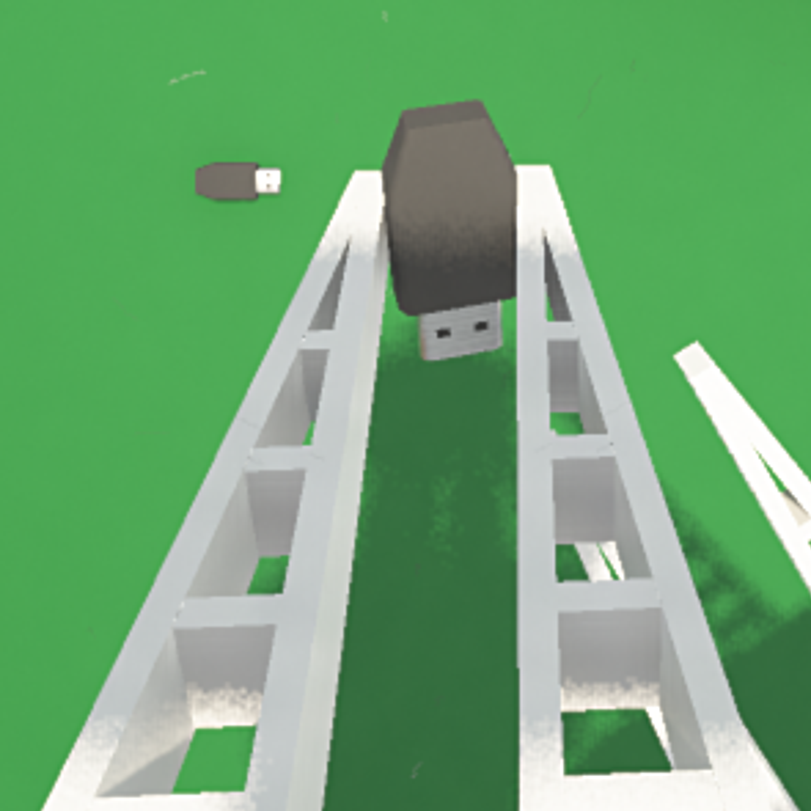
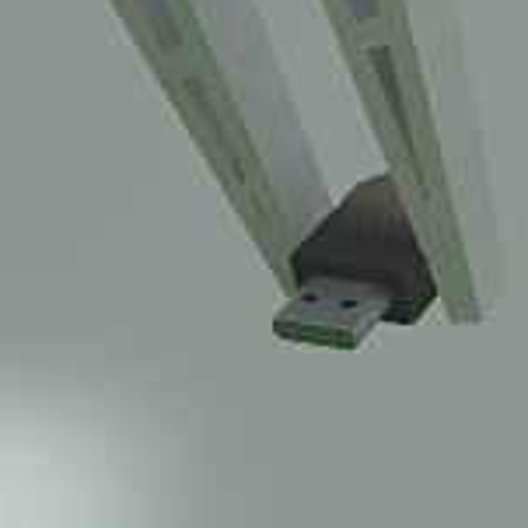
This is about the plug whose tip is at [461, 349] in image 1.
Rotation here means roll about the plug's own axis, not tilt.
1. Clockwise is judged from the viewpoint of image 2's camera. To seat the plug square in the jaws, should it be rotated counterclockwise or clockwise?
counterclockwise
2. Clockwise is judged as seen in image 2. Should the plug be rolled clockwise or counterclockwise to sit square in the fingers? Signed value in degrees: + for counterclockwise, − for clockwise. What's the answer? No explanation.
13.1
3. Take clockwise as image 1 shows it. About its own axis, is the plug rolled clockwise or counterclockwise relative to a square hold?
counterclockwise
